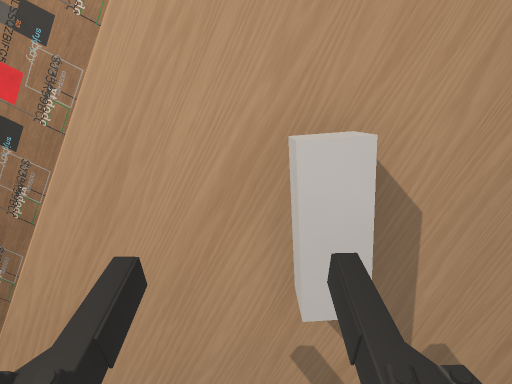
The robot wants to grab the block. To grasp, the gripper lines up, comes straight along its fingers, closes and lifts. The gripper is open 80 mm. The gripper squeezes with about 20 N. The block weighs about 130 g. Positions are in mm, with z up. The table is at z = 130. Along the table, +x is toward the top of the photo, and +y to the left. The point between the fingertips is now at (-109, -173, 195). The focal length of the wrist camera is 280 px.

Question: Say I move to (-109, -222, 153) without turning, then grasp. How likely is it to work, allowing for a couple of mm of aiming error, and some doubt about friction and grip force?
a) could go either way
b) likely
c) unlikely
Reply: b

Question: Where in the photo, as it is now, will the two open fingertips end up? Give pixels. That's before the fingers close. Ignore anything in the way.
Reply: (256, 232) and (395, 230)

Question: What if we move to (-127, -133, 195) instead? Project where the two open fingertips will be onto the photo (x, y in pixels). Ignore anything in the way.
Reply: (58, 307) and (236, 304)
